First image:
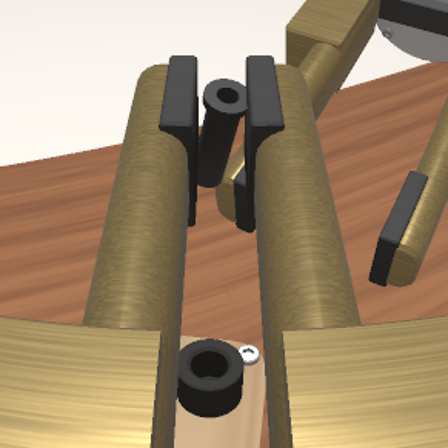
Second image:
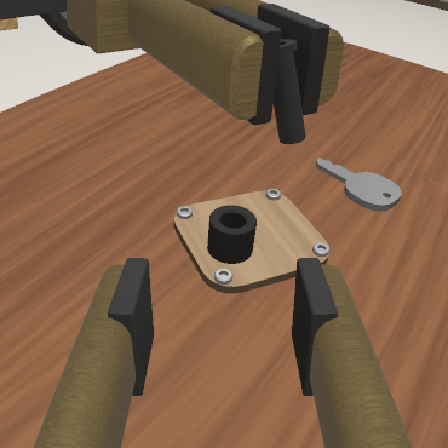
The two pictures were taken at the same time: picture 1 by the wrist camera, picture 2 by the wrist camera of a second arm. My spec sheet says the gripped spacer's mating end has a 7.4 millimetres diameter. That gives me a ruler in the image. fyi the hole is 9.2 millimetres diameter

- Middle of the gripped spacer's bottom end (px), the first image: (207, 175)
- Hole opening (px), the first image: (209, 363)
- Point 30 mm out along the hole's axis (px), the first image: (209, 285)
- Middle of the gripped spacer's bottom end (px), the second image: (292, 138)
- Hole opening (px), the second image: (233, 218)
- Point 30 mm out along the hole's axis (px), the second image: (241, 143)
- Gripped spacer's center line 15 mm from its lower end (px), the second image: (284, 87)
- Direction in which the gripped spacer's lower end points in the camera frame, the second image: [0.19, 0.90, 0.39]
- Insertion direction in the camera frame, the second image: [-0.07, 0.86, 0.51]
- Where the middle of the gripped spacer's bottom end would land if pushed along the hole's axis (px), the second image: (272, 256)
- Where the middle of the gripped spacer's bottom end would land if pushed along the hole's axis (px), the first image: (207, 297)

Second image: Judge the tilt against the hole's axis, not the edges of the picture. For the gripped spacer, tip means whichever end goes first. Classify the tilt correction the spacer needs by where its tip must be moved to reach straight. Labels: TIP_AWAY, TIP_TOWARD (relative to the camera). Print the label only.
TIP_AWAY

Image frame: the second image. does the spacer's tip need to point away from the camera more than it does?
yes

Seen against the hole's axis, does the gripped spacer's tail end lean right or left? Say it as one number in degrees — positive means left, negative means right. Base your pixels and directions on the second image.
16

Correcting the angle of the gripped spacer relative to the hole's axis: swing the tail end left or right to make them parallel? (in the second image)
Right

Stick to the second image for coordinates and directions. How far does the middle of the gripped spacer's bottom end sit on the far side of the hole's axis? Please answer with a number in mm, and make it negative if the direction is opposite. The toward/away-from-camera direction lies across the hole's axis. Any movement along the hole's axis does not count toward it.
-17.3
